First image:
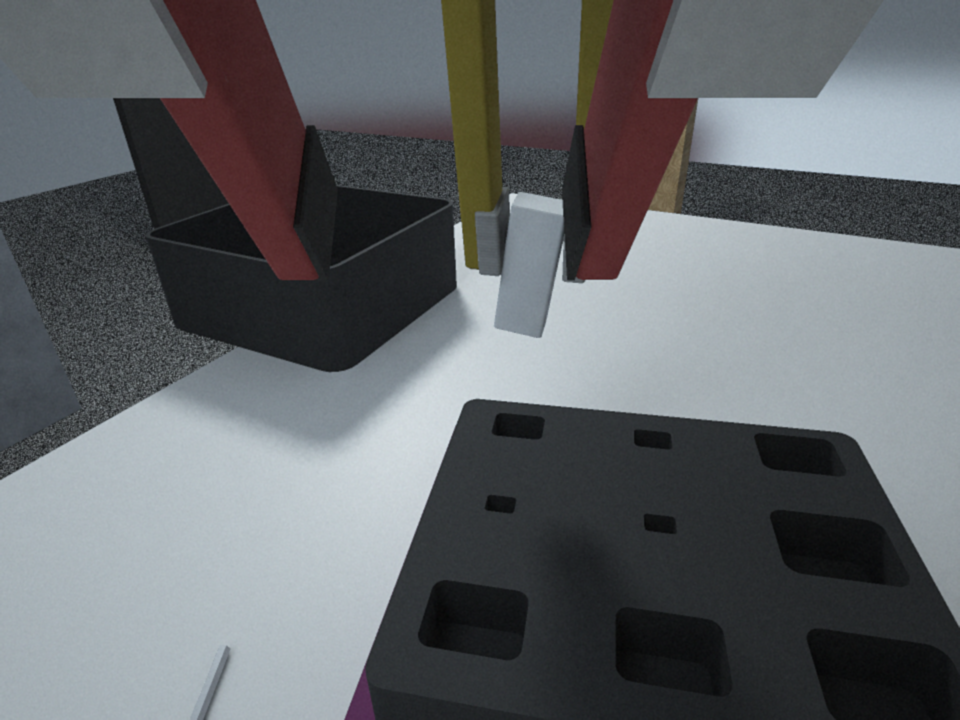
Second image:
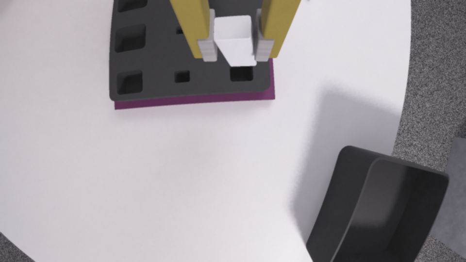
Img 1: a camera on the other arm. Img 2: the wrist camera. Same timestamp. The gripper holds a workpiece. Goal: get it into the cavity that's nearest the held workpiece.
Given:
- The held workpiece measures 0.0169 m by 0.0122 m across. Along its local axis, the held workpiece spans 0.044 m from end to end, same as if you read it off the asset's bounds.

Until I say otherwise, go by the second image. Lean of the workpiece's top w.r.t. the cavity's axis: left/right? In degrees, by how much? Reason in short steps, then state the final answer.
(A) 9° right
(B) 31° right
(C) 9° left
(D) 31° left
Tip at (243, 57)
30 mm back along its center line: (236, 39)
If it were straight, that would be at (245, 43)
The difference has a component of 9.1 px left
At about 1.98 px/mm, that's 9.1 / 1.98 = 4.6 mm
Its top leans asin(4.6 / 30) = 9° that way, so its tip points right
Final answer: C
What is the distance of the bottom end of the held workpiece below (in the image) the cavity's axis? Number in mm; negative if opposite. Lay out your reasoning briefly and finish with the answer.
Tip at (243, 57), cavity at (241, 72)
Gap along the axis ≈ 46.1 mm
Pushed straight in, it lands at (240, 69)
Its miss has a component of 2.9 px toward the top of the picture
Scale that way ≈ 1.15 px/mm
Offset = 2.9 / 1.15 = 2.5 mm
Final answer: -2.5
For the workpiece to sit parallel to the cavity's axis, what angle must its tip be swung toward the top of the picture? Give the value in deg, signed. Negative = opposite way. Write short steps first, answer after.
Tip at (243, 57)
30 mm back along its center line: (236, 39)
If it were straight, that would be at (245, 43)
The difference has a component of 4.2 px toward the top of the picture
At about 1.84 px/mm, that's 4.2 / 1.84 = 2.3 mm
Its top leans asin(2.3 / 30) = 4° that way, so its tip points toward the bottom of the picture
Final answer: 4
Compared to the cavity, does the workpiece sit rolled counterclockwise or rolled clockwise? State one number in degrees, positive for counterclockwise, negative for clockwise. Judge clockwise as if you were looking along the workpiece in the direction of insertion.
-3
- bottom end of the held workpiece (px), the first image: (520, 324)
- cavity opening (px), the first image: (518, 425)
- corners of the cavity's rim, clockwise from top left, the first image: (496, 412), (545, 416), (541, 440), (490, 435)
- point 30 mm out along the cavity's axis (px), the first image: (519, 360)
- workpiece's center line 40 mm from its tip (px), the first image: (539, 217)
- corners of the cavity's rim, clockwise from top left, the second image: (229, 64), (252, 63), (253, 80), (230, 81)
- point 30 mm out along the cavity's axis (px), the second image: (242, 65)
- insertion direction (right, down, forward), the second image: [0.00, -0.09, 1.00]
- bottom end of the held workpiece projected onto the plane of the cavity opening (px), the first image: (518, 429)
